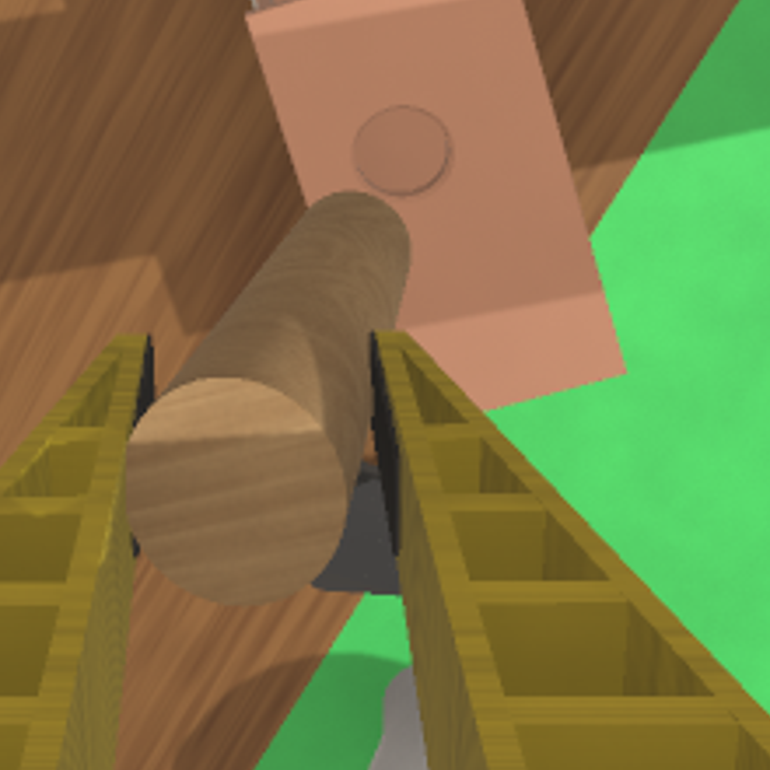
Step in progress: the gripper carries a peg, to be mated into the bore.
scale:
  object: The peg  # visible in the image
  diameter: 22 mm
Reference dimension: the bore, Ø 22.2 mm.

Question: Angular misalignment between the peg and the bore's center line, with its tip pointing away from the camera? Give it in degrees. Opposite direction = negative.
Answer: 13.7
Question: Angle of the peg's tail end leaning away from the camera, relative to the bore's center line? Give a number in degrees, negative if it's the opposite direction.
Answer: -13.7
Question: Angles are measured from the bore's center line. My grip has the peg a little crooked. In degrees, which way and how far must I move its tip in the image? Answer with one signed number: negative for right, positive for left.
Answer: 6.8°
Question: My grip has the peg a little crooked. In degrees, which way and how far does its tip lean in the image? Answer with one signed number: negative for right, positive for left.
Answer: -6.8°
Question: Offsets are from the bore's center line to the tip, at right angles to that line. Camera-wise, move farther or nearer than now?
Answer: Farther
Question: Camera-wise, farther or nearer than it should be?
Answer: Nearer
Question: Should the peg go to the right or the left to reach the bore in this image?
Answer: The right
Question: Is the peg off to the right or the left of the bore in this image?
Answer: The left
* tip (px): (351, 250)
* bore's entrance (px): (402, 155)
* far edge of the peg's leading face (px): (365, 308)
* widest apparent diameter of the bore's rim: 94 px
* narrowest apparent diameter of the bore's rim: 88 px
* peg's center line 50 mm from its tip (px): (316, 321)
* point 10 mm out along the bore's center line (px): (407, 169)
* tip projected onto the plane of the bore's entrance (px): (332, 138)
